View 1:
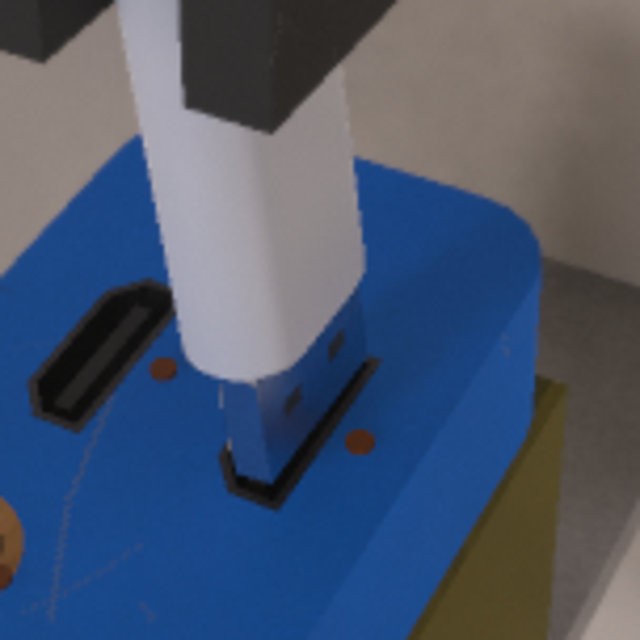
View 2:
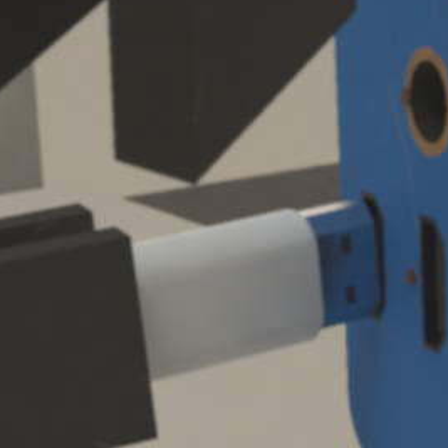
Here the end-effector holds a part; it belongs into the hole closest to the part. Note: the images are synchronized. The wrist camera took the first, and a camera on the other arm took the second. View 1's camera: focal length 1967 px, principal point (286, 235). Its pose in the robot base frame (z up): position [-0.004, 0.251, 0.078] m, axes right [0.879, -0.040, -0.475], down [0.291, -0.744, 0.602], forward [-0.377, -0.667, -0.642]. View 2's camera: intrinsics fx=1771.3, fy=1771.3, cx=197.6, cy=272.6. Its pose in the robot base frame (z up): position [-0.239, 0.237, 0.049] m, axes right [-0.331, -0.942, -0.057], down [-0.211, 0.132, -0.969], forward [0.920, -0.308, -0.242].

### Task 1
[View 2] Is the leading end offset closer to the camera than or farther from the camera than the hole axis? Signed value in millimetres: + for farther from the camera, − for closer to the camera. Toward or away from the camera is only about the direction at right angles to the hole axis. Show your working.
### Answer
View 2: leading end at (369, 258), hole at (374, 257)
View 1: leading end at (293, 412), hole at (293, 419)
Let g be the gap along the axis, d the offset away from view 2's camera, and s the offset downward in view 2
s ≈ 0.0 mm
In view 2 it looks 0.6 mm out along the axis: 0.92 g + 0.4 d = 0.6
In view 1 it looks 0.0 mm across the axis (right is positive): 0.96 d + 0.27 s = 0.0
Solving: g = 0.7 mm, d = 0.0 mm
So: 0.0
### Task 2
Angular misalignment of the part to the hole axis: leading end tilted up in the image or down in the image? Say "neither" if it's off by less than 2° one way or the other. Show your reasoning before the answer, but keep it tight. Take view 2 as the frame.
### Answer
Leading end at (369, 258)
20 mm back along its center line: (221, 294)
If it were straight, that would be at (212, 281)
The difference has a component of 14.6 px down in the image
At about 8.64 px/mm, that's 14.6 / 8.64 = 1.7 mm
Its back end leans asin(1.7 / 20) = 5° that way, so its leading end points up in the image
So: up
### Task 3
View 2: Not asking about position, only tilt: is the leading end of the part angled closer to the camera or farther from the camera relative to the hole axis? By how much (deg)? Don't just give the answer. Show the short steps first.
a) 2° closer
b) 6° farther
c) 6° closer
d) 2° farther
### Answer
If it were straight, the part would be seen about 67° from end-on
It's seen about 61° from end-on
Its back end leans 67 - 61 = 6° closer to the camera, so its leading end points farther from the camera
So: b
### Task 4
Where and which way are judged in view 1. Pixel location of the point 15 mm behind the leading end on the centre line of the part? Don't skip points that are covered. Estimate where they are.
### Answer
(265, 237)
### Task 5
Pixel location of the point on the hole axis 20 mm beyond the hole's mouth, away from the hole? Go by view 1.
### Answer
(281, 200)
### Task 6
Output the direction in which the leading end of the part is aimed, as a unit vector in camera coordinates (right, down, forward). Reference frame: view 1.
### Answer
[0.12, 0.81, 0.58]
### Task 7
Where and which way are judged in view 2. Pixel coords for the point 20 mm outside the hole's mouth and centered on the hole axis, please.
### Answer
(217, 279)
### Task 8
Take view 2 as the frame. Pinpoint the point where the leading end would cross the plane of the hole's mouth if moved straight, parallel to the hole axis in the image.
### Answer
(374, 258)
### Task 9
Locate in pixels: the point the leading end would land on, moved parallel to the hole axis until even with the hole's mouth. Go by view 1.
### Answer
(293, 418)
